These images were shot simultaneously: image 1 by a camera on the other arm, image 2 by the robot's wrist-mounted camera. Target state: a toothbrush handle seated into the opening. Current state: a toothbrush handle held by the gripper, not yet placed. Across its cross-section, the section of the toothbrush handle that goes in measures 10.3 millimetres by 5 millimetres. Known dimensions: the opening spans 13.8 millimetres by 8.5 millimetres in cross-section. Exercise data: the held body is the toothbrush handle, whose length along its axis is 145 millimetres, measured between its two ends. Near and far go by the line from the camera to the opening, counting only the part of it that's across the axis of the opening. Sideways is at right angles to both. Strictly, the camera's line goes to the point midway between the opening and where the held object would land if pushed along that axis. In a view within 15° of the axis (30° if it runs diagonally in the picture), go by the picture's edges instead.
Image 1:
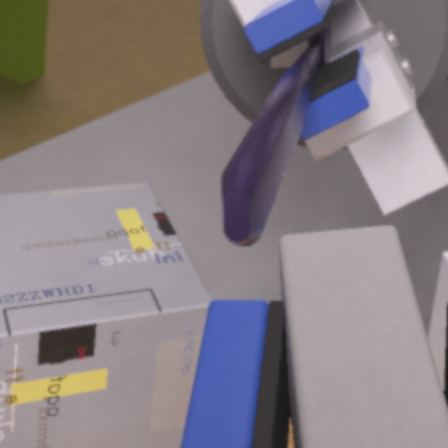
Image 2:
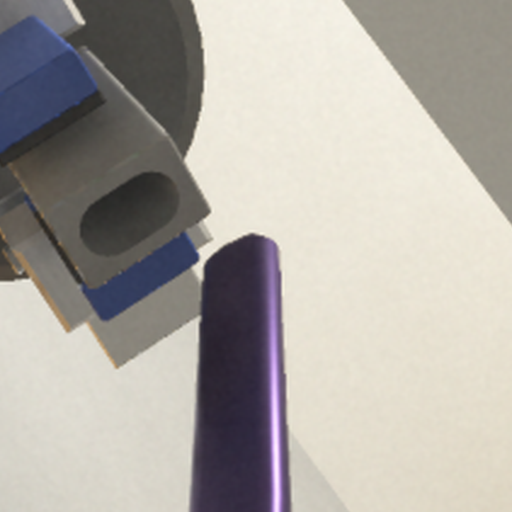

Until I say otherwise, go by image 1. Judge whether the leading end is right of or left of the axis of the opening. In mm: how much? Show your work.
Leading end at (236, 215), opening at (338, 293)
Gap along the axis ≈ 3.4 mm
Pushed straight in, it lands at (237, 234)
Its miss has a component of 92.9 px left
Scale that way ≈ 8.81 px/mm
Offset = 92.9 / 8.81 = 10.5 mm
Answer: left, 10.5 mm
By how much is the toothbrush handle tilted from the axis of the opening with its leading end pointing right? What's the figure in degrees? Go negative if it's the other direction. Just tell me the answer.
-9
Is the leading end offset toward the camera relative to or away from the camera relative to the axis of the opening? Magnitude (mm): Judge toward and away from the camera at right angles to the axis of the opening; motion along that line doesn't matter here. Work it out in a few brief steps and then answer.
Image 1: leading end at (236, 215), opening at (338, 293)
Image 2: leading end at (241, 248), opening at (129, 214)
Let g be the gap along the axis, d the offset away from image 1's camera, and s the offset to the right in image 1
s ≈ -10.5 mm
In image 1 it looks 10.6 mm out along the axis: 0.67 g - 0.74 d - 0.05 s = 10.6
In image 2 it looks 8.6 mm across the axis (right is positive): -0.99 d + 0.16 s = 8.6
Solving: g = 3.6 mm, d = -10.4 mm
Answer: toward, 10.4 mm
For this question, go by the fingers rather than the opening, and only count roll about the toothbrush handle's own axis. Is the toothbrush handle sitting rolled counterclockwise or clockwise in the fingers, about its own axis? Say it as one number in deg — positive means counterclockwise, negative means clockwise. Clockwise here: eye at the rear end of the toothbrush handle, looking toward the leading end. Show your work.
Across its leading end, its midline runs from (223, 215) to (249, 215)
Square in the fingers, that would run from (225, 221) to (248, 209)
So it's rolled about 27° counterclockwise
Answer: 27
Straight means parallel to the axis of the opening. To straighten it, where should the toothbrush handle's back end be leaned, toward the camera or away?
It should be leaned toward the camera.
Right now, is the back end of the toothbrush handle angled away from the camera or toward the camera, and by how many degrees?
Away from the camera, 20 degrees
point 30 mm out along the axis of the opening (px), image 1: (312, 149)
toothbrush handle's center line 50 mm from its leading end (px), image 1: (284, 116)
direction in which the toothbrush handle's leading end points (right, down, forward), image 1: [-0.06, 0.09, -0.99]
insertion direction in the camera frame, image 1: [0.13, 0.41, -0.90]
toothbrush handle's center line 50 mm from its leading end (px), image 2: (239, 467)
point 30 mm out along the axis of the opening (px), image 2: (212, 320)
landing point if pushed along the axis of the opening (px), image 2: (231, 237)
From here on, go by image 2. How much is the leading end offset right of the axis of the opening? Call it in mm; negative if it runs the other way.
8.1
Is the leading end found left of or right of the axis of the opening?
right
